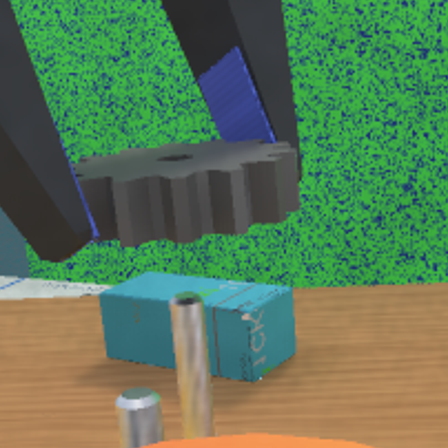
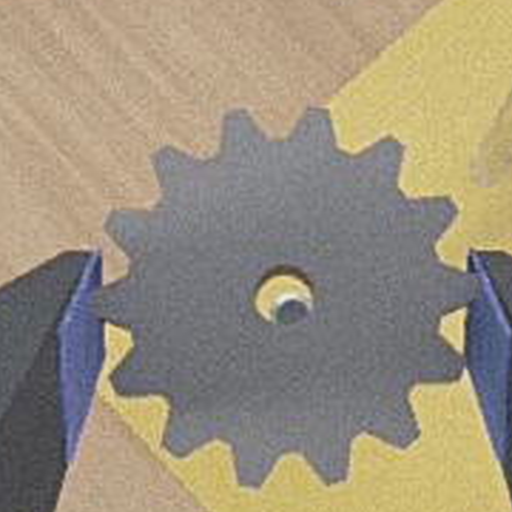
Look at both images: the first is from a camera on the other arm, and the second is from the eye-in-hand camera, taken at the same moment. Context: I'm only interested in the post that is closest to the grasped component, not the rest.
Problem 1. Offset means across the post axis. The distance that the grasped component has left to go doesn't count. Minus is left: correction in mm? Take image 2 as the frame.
1 mm

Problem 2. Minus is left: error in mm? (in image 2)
-1 mm
